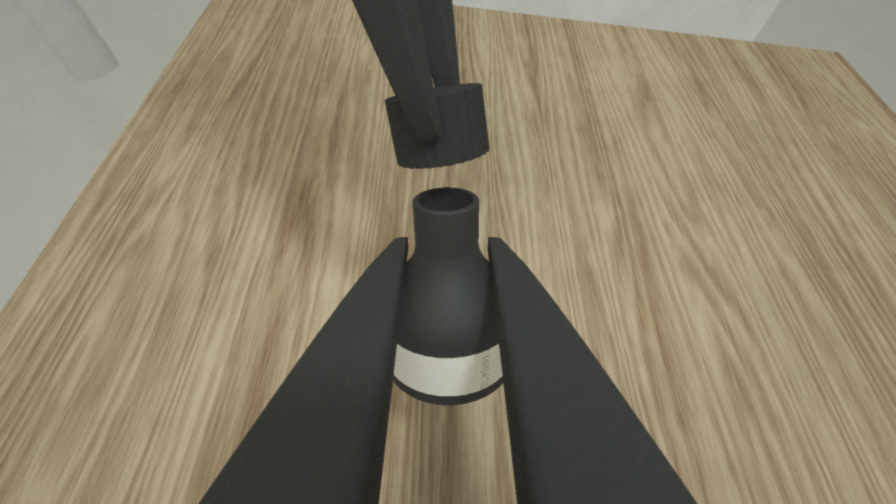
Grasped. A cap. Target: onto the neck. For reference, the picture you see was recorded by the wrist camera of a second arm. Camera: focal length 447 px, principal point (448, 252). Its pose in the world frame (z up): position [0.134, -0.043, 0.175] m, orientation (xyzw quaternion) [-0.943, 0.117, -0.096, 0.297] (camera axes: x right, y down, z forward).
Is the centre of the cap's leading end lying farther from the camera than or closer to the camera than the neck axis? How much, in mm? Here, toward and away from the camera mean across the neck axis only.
6.2 mm farther
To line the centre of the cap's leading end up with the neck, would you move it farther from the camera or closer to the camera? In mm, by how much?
6.2 mm closer
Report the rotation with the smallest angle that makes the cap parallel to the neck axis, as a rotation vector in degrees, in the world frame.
[7, 5, -3]
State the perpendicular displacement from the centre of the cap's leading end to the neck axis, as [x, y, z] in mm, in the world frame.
[-1.3, -5.5, 2.6]
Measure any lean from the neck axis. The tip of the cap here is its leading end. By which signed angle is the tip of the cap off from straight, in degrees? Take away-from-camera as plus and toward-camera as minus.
-5°
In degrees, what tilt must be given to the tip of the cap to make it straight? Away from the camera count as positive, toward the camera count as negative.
+5°
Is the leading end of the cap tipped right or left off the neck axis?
right
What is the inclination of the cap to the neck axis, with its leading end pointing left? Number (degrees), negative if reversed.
-8
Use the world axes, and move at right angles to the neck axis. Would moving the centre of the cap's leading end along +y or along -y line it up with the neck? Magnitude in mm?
5.5 mm -y
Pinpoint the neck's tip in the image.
(445, 199)
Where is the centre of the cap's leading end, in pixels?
(443, 155)
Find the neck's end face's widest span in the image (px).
67
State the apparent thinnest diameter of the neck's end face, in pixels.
26
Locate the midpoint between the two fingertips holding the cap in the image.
(442, 125)
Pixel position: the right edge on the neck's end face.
(479, 198)
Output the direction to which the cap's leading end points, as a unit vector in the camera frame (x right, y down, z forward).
[0.15, 0.90, 0.42]
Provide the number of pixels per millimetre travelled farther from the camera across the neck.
1.4
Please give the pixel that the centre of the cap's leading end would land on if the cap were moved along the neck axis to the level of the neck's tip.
(443, 190)
